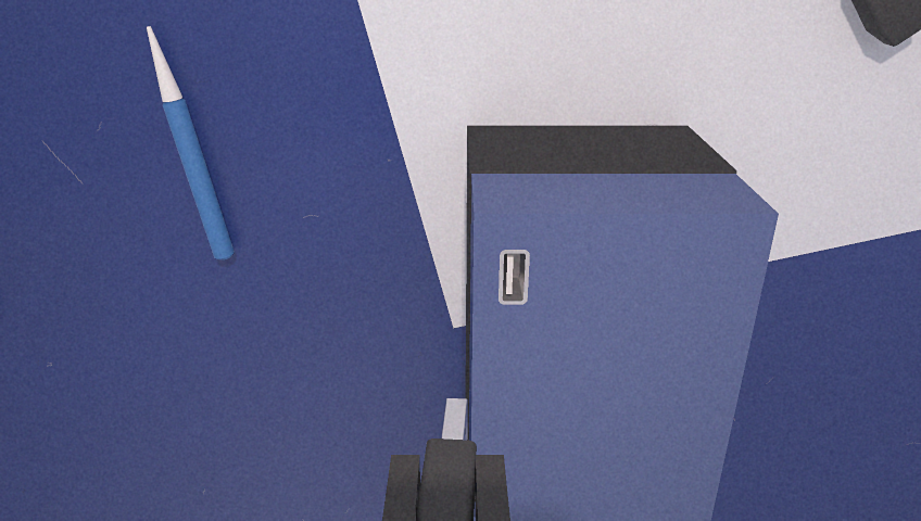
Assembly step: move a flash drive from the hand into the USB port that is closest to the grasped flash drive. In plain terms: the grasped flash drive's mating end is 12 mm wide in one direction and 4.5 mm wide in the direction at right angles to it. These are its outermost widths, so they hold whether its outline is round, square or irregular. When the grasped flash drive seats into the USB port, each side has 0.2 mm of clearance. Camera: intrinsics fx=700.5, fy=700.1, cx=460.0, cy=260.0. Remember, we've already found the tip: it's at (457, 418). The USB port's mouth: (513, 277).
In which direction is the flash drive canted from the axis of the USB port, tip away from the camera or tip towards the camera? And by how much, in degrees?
7° towards
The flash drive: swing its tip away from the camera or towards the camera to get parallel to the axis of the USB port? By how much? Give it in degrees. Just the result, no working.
7° away
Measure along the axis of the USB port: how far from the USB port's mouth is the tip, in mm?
24 mm
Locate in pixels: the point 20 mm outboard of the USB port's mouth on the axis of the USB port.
(520, 323)
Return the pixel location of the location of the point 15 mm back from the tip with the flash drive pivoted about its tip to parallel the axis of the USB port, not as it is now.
(457, 468)
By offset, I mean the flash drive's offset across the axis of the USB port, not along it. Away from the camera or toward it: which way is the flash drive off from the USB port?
away
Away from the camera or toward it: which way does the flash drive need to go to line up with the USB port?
toward
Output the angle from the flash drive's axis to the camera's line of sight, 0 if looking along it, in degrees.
46
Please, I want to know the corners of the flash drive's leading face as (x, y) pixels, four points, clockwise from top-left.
(446, 397), (467, 398), (467, 438), (446, 437)
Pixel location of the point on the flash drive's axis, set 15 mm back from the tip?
(450, 474)
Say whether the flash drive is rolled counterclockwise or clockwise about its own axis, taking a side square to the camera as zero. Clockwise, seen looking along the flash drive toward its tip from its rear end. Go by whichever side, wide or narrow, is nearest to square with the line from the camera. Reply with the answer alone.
Counterclockwise
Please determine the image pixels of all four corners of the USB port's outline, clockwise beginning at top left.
(503, 253), (525, 253), (523, 300), (502, 300)
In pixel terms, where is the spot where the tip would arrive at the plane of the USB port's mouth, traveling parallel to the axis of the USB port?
(456, 353)
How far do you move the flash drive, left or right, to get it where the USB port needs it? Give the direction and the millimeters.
15 mm right
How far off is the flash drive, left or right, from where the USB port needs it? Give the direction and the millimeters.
15 mm left
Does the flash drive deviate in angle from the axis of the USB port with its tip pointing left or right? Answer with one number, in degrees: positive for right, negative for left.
5
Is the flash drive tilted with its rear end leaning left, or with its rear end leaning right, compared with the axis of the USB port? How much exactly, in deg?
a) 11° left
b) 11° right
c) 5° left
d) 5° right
c
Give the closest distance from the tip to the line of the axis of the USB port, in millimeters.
25
